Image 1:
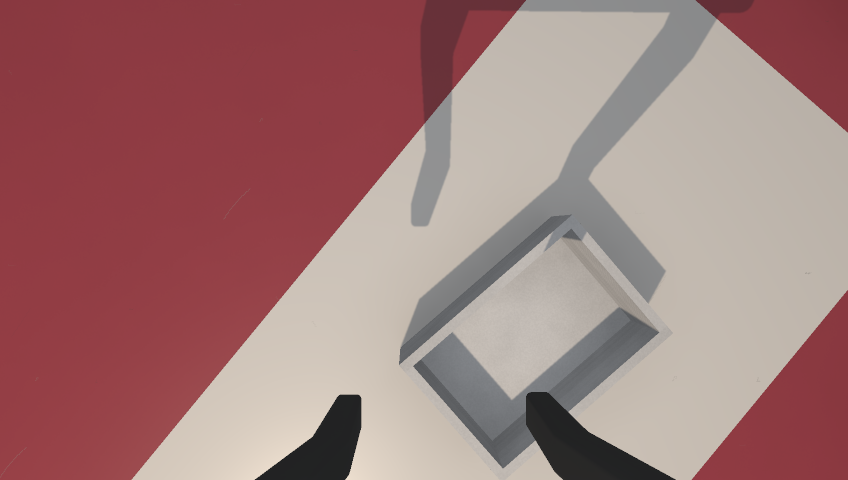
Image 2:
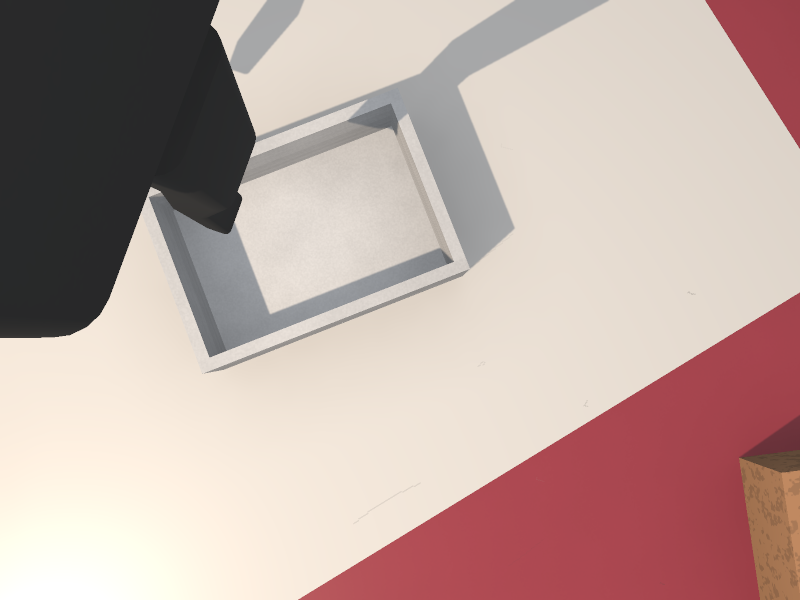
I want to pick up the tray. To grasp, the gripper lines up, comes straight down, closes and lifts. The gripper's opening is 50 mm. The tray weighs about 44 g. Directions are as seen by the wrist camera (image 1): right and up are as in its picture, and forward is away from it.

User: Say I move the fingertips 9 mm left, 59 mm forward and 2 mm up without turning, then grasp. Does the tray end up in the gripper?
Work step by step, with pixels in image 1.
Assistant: Open fingertips: (358, 359) and (476, 357)
Their height above the table: 17 mm
Way in: clear.
The fingers overlap it by 11 mm from their tips.
Width at the pads: 10 mm
Once gripped, the pads press on it about 20° from head-on.
Weight: about 44 g
Center of mass: (526, 338), 51 mm horizontally from the middle of where it's gripped
The pads can hold that.
Answer: Yes.

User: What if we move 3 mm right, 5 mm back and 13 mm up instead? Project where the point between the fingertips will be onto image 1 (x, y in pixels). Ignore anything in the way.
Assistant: (454, 372)

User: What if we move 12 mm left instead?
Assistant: (405, 411)

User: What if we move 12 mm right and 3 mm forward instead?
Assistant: (482, 408)

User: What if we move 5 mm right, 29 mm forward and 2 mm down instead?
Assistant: (454, 388)
